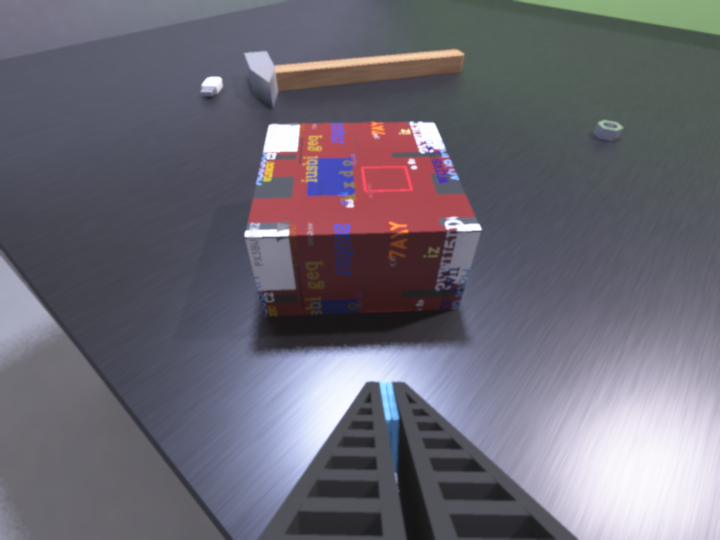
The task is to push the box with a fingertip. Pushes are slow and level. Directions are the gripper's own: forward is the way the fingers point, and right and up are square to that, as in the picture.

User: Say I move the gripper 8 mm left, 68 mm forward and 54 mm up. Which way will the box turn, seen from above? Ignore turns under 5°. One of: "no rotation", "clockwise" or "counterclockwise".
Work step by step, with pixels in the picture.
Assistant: The push goes from (384, 404) to (363, 244).
In the picture, it goes mostly up.
The center of mass is at (357, 209). Projected to the push's height, it's at (357, 198).
The push's line passes through the center of mass.
Pushing up, through the center of mass, slides it with almost no turn.
Answer: no rotation
